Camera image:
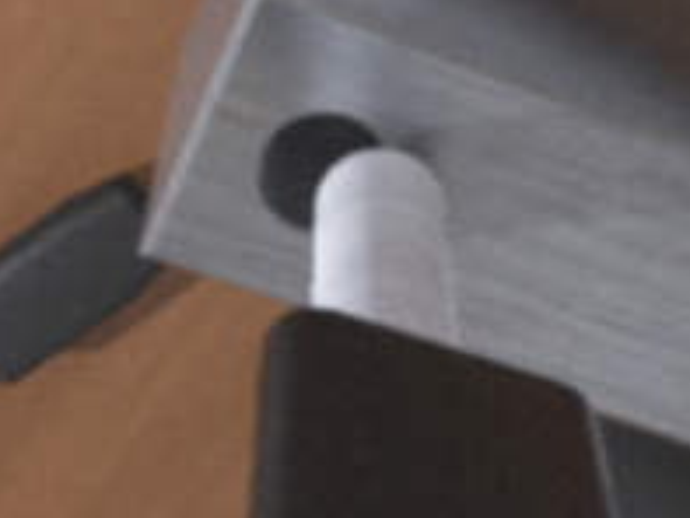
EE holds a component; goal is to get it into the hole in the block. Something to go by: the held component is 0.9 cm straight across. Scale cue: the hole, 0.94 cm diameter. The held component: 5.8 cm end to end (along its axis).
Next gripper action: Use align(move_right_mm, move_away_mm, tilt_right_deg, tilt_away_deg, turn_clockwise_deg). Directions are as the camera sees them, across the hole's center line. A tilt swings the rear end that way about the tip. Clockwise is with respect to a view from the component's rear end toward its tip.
align(-3.9, -1.3, 0, 0, 0)
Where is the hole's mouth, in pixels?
[325, 174]
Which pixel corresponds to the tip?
[380, 201]
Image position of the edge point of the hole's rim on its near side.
[325, 114]
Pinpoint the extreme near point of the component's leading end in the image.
[379, 155]
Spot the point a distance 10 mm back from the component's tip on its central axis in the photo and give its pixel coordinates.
[382, 271]
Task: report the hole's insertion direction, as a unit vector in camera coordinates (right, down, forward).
[-0.05, -0.28, 0.96]
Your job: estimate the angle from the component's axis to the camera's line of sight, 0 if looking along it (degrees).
27
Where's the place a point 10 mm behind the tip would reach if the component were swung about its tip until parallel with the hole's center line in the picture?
[382, 271]
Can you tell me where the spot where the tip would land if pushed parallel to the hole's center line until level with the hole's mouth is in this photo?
[379, 189]
